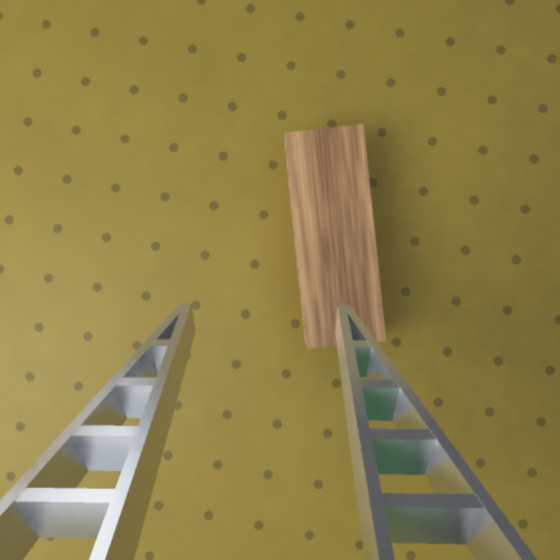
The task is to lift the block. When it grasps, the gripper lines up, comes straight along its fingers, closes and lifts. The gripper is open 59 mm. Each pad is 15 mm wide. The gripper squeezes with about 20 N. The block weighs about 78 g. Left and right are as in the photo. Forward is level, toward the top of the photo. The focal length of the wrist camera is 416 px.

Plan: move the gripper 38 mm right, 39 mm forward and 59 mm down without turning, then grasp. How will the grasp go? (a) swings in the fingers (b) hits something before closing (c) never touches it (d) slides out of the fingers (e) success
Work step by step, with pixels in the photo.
Open fingertips: [286, 238] and [393, 238]
Their height above the table: 19 mm
Way in: clear.
The fingers overlap it by 14 mm from their tips.
Width at the pads: 43 mm
Once gripped, the pads press on it about 5° from head-on.
Weight: about 78 g
Center of mass: [332, 238]
The pads can hold that.
Answer: e

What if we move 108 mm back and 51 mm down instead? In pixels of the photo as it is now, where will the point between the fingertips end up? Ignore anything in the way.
[270, 513]

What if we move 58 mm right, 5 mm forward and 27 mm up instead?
[429, 310]

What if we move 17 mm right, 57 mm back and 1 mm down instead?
[307, 455]

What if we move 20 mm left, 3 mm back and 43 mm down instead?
[230, 316]

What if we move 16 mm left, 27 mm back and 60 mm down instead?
[241, 358]

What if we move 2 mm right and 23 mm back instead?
[268, 374]

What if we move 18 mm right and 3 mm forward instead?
[308, 311]

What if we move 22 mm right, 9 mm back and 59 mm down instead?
[310, 325]
